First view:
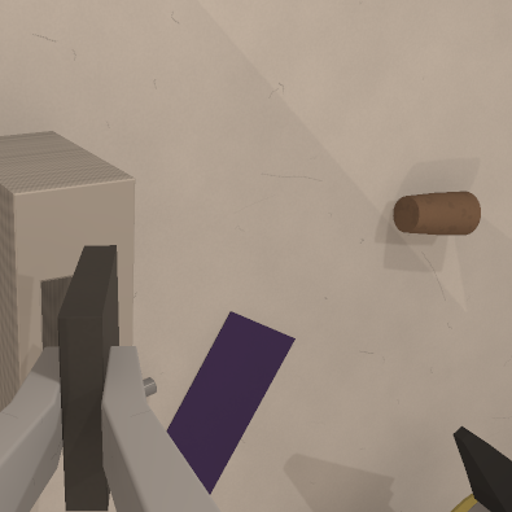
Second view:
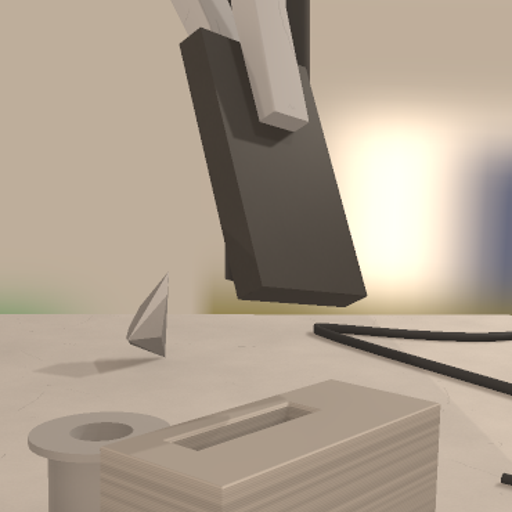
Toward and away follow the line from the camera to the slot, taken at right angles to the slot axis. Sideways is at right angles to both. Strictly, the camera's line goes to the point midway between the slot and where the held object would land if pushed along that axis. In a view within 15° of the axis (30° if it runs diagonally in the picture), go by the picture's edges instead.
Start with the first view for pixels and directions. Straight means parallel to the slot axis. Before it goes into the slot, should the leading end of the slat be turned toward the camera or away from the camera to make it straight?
toward
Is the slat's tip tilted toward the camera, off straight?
No.
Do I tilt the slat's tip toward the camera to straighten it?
Yes.
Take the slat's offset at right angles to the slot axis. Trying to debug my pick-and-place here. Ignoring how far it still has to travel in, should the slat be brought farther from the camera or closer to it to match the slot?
Farther
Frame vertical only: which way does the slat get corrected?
Toward the bottom
